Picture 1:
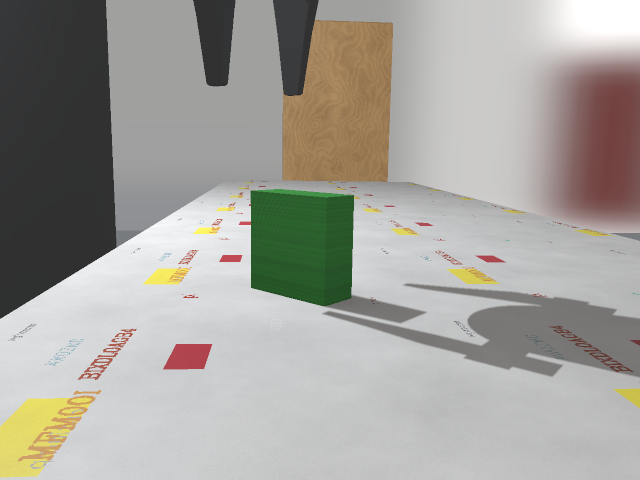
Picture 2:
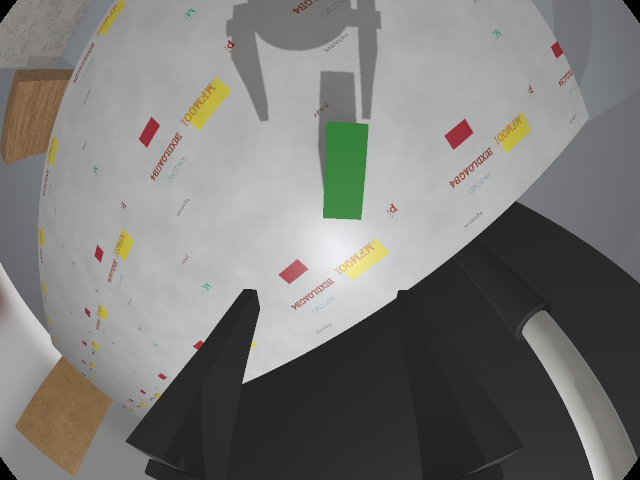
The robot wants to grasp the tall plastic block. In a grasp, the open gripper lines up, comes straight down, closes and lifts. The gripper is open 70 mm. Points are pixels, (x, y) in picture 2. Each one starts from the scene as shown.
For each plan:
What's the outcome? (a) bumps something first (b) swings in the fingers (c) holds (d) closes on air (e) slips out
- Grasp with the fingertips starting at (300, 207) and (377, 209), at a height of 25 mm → c
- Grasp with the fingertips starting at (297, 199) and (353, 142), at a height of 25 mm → a
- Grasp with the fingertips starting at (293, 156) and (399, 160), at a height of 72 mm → d
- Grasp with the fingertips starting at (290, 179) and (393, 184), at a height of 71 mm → d
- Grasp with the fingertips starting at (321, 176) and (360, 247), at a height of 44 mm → a
